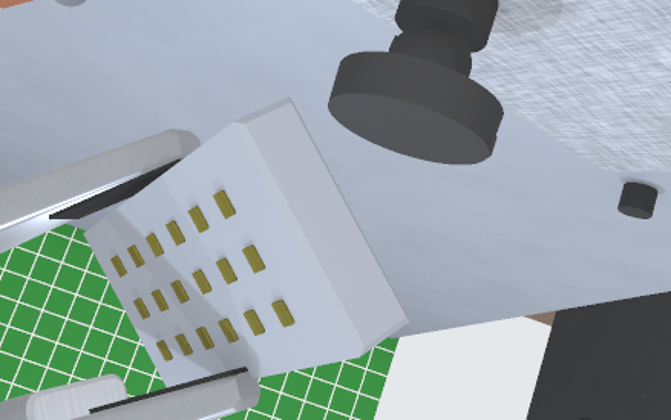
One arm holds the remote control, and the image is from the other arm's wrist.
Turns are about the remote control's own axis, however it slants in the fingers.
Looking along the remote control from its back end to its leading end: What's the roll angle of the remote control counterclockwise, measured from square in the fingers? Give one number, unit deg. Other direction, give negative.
-17.2
